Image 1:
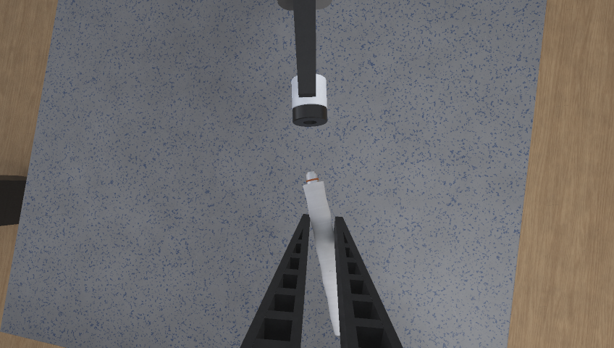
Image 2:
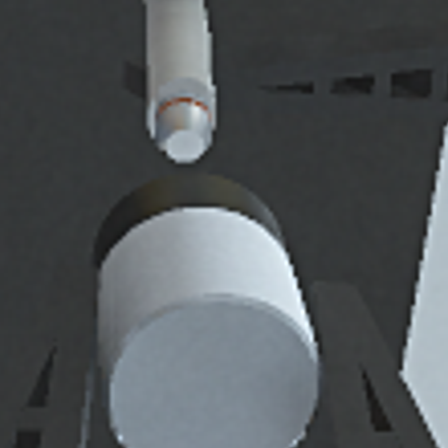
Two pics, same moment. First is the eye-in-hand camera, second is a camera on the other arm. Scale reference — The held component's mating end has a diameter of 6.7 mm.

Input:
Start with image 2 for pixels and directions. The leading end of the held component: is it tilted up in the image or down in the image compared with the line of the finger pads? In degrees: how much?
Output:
16.2° down
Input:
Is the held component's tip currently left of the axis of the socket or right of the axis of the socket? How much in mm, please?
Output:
2.1 mm right
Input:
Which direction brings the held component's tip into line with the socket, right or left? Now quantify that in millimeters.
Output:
2.1 mm left
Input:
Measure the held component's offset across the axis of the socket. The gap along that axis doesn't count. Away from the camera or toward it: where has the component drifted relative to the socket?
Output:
Away from it
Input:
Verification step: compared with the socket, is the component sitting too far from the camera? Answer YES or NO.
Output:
YES
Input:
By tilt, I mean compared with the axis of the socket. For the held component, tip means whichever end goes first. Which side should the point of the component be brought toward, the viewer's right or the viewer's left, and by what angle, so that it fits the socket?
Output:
The viewer's right, 4.9°
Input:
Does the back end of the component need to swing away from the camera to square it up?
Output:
Yes
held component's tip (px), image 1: (310, 172)
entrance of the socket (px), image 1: (310, 122)
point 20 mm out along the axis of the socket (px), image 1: (311, 158)
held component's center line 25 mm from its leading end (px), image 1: (320, 219)
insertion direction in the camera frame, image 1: [-0.03, -0.99, 0.10]
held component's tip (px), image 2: (184, 145)
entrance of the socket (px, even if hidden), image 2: (187, 257)
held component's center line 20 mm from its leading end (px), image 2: (178, 54)
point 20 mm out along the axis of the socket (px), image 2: (170, 169)
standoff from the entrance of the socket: 27.5 mm
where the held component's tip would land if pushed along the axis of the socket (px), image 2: (210, 262)
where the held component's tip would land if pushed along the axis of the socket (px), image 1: (309, 121)
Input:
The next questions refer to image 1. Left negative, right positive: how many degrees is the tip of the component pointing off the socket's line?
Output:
-10.1°
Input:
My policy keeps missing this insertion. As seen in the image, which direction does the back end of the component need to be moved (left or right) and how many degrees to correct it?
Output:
Left, 10.1 degrees
